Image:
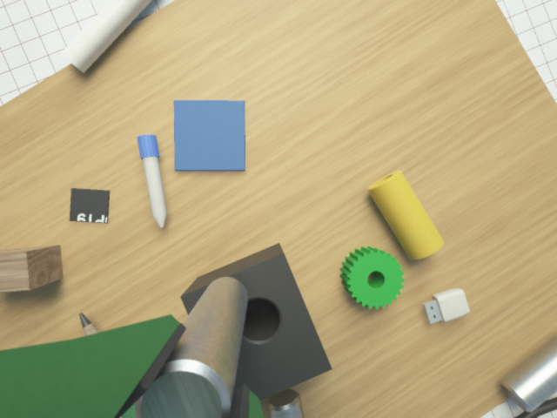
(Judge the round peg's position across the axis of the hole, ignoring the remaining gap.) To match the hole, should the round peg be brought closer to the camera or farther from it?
Farther
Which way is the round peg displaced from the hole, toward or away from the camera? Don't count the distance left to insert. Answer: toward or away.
toward
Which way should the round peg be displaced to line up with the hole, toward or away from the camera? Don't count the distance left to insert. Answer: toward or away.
away
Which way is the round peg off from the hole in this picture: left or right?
left
